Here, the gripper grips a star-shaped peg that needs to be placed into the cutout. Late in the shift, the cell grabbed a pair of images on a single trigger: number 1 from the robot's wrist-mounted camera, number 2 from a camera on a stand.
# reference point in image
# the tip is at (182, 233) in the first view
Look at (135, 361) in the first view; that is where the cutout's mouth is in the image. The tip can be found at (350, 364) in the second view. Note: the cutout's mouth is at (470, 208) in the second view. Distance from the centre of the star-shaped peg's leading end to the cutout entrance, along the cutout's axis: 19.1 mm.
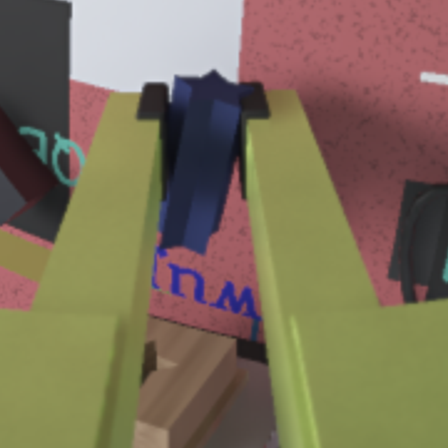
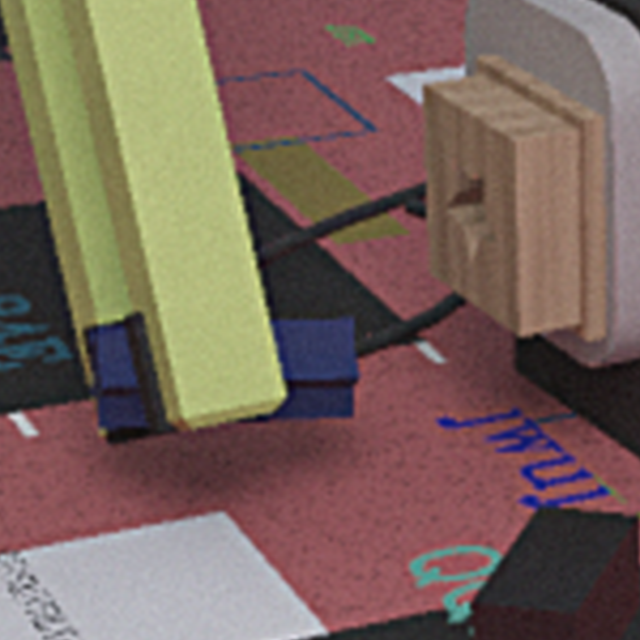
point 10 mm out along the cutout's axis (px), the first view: (132, 321)
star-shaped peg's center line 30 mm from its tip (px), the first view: (210, 108)
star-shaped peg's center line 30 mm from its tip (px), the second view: (129, 372)
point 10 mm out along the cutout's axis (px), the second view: (405, 221)
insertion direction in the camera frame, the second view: [0.79, -0.20, 0.58]
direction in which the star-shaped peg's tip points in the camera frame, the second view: [0.90, -0.04, 0.42]
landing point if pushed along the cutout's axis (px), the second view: (473, 338)
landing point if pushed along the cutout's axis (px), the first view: (184, 309)

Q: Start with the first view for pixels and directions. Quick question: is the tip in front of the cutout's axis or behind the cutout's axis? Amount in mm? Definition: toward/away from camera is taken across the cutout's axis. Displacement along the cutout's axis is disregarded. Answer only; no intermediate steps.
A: behind, 17.3 mm

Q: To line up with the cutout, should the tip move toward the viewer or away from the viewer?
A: toward

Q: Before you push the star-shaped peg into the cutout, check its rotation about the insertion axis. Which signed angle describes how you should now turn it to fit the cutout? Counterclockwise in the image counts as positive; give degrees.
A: -25°

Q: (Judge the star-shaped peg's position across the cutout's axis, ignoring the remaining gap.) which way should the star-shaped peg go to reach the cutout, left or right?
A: left

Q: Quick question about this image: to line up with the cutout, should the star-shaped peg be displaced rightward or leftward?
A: It should be displaced leftward.

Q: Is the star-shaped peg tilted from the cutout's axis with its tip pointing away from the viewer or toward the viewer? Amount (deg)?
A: away, 11°

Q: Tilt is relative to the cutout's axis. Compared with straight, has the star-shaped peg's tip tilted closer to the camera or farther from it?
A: Farther from the camera.

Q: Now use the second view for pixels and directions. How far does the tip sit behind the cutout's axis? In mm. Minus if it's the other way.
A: 8.3

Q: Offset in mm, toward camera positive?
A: -8.3 mm
